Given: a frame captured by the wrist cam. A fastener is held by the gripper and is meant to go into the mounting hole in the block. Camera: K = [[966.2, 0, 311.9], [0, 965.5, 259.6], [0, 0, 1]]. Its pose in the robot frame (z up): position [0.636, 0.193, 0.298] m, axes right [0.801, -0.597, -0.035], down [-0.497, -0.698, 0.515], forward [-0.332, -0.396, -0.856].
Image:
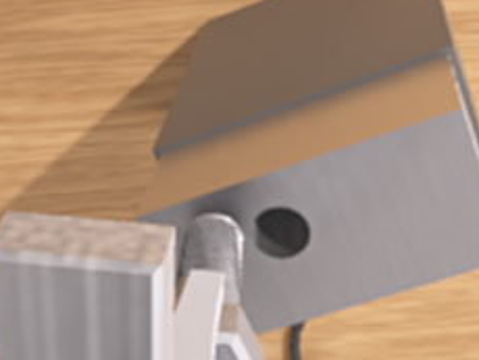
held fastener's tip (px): [213, 238]
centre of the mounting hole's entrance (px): [280, 233]
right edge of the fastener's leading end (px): [241, 243]
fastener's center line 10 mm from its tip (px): [210, 264]
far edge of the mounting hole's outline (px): [275, 258]
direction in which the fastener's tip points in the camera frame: [-0.03, -0.52, 0.85]
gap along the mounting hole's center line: 4 mm
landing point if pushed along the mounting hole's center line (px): [215, 229]
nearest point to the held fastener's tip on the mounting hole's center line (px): [279, 242]

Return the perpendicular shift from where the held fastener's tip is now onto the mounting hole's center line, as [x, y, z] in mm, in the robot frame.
[10.2, -8.4, 0.0]

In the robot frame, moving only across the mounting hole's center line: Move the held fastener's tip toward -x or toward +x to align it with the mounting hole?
+x

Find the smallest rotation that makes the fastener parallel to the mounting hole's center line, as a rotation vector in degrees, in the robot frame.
[-2, -3, 0]

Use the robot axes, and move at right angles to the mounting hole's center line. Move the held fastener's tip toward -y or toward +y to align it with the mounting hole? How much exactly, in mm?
-y, 8 mm

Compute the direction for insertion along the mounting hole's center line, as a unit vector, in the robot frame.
[0.00, 0.00, -1.00]
